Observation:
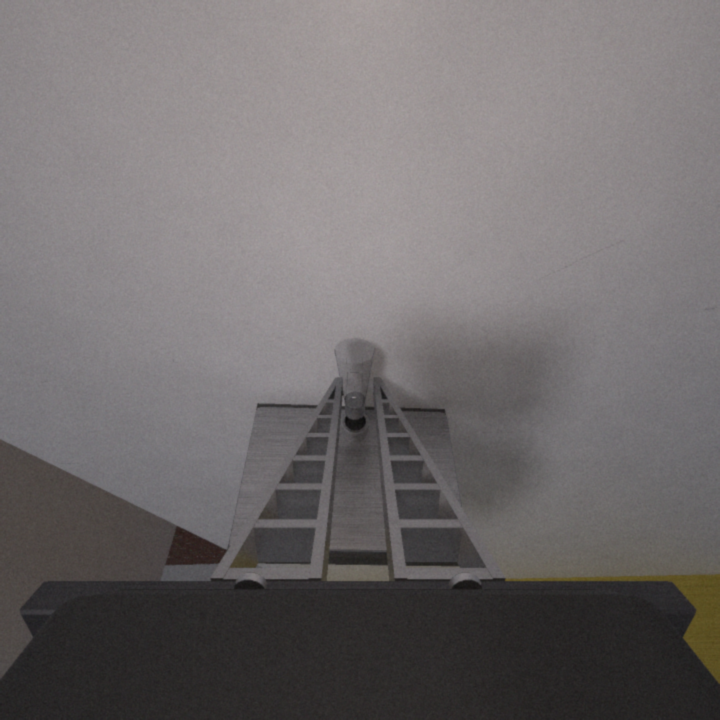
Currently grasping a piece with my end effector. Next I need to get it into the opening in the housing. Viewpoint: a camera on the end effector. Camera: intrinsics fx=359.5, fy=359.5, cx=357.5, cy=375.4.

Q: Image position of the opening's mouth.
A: (355, 420)
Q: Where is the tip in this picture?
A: (355, 412)
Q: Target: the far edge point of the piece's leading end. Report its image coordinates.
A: (355, 405)
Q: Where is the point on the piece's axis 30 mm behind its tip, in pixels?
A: (354, 360)
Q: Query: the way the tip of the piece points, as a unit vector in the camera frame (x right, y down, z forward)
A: [0.00, 0.73, 0.68]
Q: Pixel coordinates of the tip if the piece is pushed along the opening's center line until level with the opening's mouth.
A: (354, 420)
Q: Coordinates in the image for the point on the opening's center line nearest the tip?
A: (356, 412)
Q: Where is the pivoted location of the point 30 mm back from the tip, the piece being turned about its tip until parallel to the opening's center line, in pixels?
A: (358, 369)
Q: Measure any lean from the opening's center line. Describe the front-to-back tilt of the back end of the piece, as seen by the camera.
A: Leaning away from the camera
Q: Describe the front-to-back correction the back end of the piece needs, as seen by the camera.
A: Leaning toward the camera
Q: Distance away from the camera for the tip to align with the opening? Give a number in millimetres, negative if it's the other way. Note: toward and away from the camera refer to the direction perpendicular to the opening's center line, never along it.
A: 0
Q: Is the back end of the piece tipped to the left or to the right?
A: left
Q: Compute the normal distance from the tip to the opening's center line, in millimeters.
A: 0 mm
